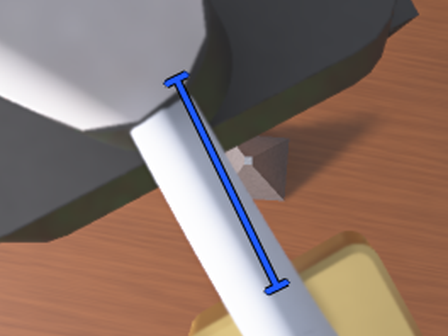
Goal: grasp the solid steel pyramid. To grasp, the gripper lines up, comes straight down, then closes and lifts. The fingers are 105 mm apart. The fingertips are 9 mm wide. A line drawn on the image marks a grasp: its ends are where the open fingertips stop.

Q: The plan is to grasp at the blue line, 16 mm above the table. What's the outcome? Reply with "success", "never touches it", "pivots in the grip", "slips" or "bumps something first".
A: slips
